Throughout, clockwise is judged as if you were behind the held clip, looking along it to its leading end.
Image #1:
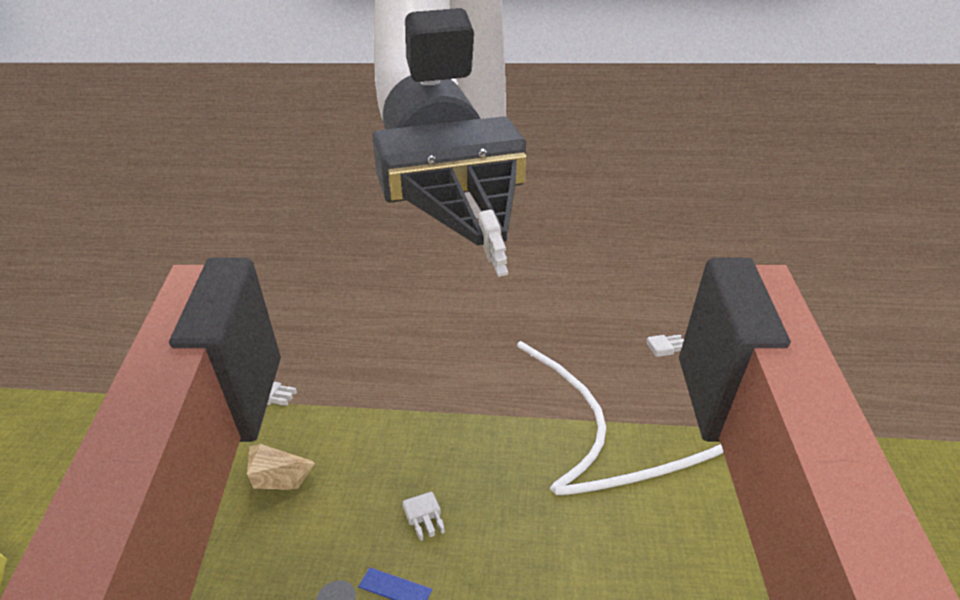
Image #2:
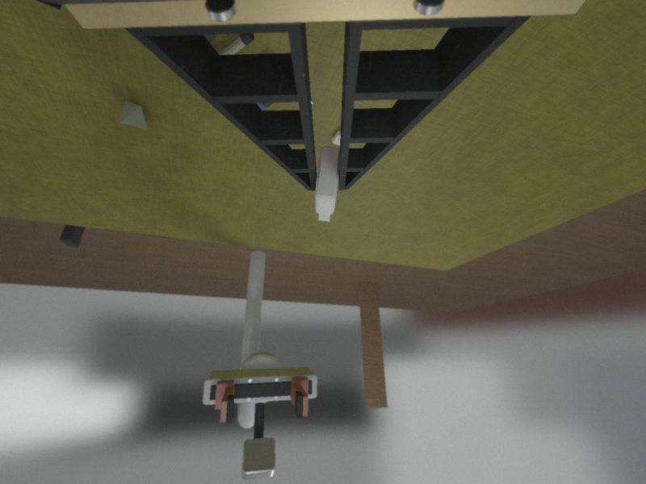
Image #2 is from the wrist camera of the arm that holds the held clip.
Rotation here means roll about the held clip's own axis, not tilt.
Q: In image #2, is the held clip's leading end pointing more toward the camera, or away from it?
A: away
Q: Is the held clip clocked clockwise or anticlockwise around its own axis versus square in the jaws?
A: clockwise
